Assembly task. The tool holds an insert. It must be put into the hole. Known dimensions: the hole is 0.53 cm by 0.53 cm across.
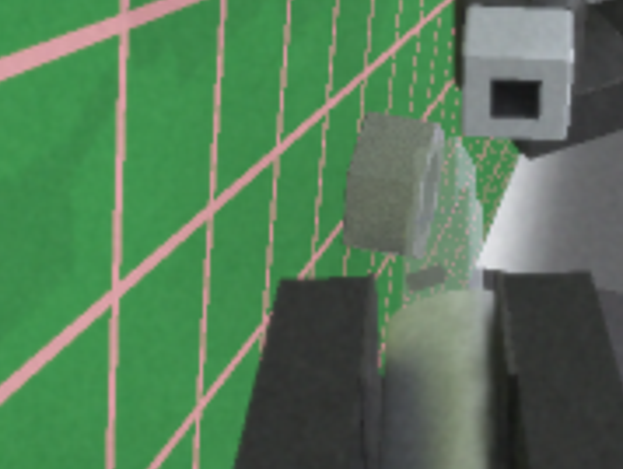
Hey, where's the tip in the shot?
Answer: [446, 157]
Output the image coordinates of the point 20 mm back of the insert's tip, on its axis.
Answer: [442, 297]
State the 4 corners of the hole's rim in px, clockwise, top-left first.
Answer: [491, 79], [540, 81], [538, 119], [490, 117]
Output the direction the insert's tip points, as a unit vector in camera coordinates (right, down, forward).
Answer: [0.00, -0.70, 0.71]
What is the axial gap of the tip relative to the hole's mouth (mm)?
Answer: 6
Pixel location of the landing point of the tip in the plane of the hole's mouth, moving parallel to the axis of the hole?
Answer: [450, 121]
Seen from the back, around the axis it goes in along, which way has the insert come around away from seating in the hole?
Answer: Counterclockwise
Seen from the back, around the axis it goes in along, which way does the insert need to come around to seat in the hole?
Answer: Clockwise
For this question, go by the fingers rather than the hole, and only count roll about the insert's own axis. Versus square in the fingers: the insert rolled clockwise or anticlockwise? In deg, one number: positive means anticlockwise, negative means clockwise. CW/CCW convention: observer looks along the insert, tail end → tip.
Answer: +25.1
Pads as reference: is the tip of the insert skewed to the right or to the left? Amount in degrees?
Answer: 2.3 degrees right
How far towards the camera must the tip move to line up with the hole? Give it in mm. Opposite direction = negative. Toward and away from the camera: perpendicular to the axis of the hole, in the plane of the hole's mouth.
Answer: +4
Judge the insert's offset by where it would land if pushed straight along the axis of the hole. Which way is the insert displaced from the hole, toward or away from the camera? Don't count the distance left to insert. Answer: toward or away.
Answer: away
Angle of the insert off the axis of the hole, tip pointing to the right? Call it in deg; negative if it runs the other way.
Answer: -3.0
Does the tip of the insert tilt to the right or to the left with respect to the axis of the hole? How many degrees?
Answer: 3.0 degrees left
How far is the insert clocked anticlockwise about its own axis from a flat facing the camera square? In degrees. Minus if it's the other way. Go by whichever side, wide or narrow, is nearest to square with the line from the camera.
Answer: +26.8
